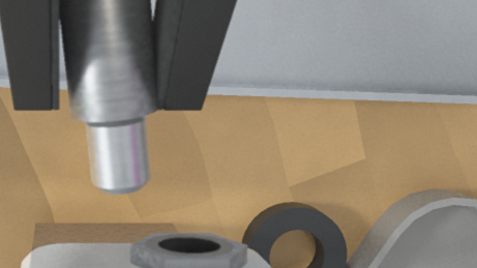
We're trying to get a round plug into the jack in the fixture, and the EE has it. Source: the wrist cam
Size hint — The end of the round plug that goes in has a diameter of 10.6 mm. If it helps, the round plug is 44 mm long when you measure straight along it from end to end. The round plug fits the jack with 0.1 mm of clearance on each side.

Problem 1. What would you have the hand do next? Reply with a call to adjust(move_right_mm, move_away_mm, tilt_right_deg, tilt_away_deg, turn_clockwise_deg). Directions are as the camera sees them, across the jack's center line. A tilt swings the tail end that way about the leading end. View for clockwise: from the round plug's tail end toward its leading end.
adjust(11.9, -3.2, 6, 7, 0)
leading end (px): [122, 187]
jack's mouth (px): [189, 245]
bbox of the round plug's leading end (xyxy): [101, 181, 143, 194]
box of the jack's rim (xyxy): [157, 237, 221, 253]
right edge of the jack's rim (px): [220, 246]
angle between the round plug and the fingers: 42°
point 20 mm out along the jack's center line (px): [192, 131]
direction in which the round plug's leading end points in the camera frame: [0.11, 0.96, 0.26]
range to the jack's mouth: 13.8 cm
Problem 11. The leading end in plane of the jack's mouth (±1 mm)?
no
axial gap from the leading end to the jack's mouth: 9.3 mm
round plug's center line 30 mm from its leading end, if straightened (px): [124, 16]
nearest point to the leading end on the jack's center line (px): [190, 193]
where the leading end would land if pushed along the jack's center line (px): [121, 238]
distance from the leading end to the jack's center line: 12.3 mm
